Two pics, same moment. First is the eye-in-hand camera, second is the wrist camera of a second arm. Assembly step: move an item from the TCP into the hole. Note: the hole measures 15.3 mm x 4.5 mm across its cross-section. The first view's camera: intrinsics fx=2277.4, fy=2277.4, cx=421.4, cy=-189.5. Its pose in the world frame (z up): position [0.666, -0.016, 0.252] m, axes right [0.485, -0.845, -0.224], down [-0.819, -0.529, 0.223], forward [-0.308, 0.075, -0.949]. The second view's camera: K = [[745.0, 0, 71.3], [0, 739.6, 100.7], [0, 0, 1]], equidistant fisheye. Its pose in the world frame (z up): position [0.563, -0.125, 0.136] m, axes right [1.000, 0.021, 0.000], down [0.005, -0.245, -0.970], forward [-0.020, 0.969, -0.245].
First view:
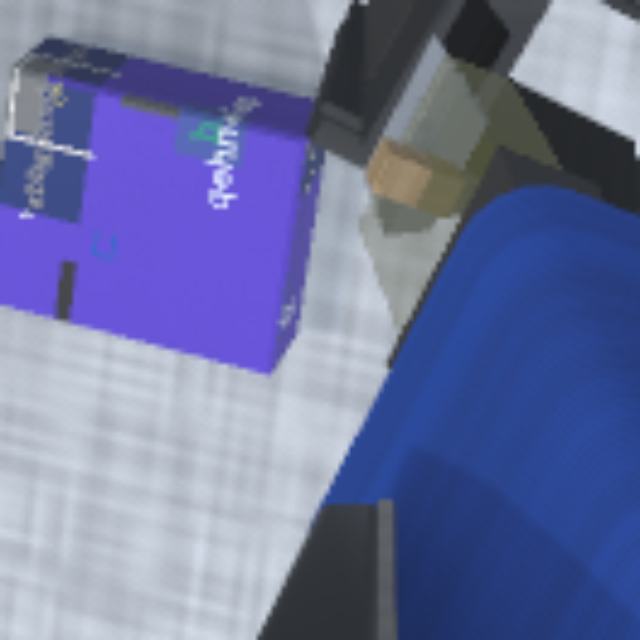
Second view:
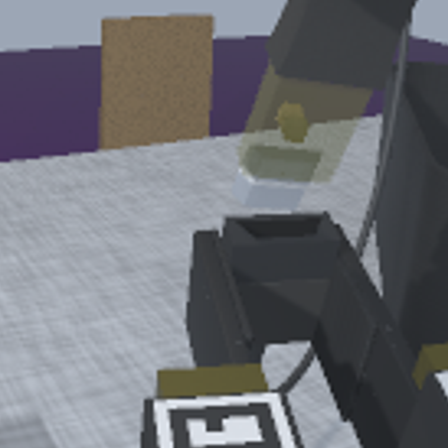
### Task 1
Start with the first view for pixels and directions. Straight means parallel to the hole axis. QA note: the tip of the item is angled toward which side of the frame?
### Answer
Left
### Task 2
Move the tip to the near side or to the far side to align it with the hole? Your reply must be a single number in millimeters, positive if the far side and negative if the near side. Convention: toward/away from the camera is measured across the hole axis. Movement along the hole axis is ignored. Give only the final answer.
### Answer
-1.0
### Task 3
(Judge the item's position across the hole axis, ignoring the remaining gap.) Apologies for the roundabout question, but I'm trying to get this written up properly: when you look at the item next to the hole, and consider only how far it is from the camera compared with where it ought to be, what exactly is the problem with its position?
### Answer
It's too far from the camera
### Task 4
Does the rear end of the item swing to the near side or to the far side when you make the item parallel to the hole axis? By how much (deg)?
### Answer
4.3° to the far side
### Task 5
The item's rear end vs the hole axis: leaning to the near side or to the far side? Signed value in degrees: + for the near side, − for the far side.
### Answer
+4.3
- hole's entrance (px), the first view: [455, 75]
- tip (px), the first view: [414, 111]
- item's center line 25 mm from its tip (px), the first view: [485, 261]
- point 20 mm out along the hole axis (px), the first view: [464, 208]
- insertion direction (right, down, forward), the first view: [-0.02, -0.36, 0.93]
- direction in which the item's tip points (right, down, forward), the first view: [-0.19, -0.28, 0.94]
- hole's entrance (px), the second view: [282, 228]
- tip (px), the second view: [267, 202]
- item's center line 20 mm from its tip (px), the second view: [309, 106]
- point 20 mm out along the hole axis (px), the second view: [302, 125]
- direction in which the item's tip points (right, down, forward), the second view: [-0.15, 0.79, 0.59]
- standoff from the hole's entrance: 3.6 mm
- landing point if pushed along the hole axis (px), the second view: [264, 219]
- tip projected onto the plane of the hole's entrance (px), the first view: [413, 88]
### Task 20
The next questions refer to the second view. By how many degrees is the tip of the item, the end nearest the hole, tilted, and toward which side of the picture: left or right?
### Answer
10.6° to the left
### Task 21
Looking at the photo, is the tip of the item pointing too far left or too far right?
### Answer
It's pointing too far left.
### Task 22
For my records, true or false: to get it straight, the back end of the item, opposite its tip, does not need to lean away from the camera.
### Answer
False
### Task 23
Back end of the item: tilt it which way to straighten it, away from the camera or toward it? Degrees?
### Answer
Away from the camera, 3.4°
